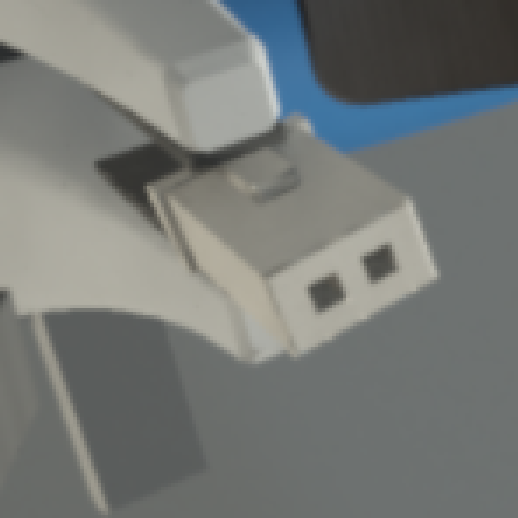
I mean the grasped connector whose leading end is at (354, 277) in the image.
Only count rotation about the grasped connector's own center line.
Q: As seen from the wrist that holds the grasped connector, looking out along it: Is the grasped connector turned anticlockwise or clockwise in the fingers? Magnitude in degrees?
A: 7° clockwise
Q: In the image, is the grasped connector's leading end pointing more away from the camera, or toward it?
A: toward
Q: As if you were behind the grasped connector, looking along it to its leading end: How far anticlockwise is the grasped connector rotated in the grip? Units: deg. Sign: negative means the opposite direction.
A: -7
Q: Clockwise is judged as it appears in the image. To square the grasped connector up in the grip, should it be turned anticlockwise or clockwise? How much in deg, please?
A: 7° clockwise
